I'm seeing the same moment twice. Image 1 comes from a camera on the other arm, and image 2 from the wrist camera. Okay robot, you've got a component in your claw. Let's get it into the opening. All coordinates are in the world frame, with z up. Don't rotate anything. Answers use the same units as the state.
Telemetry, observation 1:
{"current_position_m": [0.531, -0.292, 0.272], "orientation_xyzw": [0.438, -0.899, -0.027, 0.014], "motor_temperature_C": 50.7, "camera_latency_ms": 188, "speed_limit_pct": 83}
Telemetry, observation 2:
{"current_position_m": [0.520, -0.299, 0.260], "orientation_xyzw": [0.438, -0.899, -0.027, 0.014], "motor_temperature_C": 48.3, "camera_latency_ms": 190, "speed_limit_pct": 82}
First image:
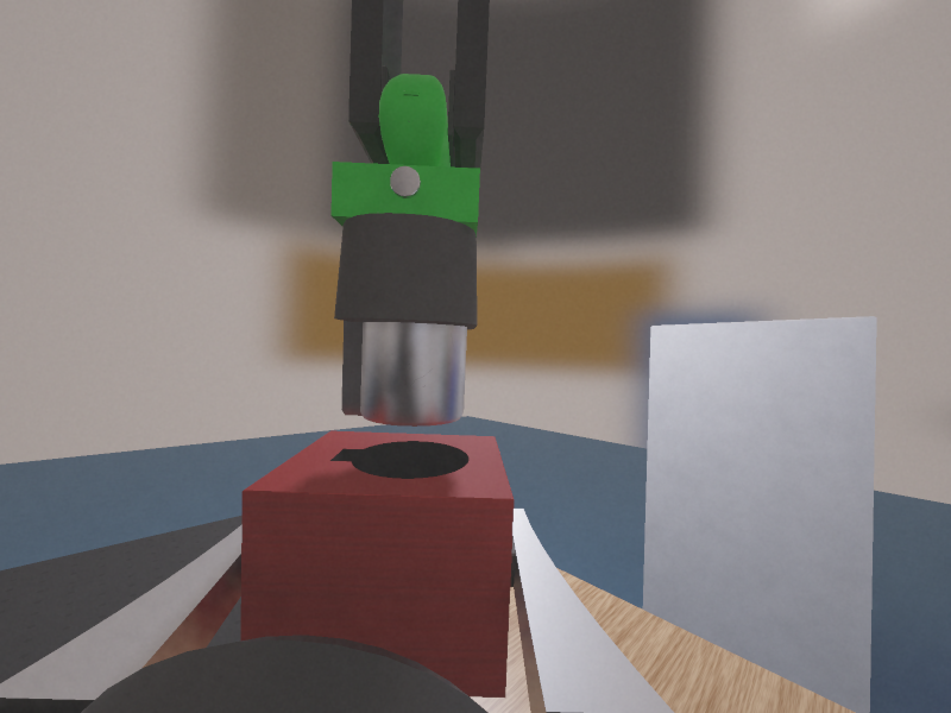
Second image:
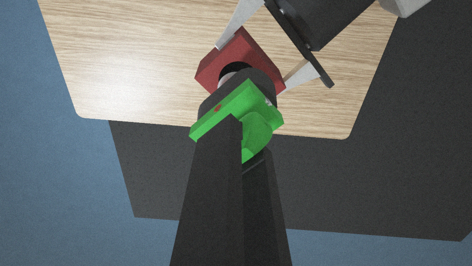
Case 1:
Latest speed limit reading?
82%

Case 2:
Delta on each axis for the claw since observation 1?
[-0.011, -0.007, -0.012]
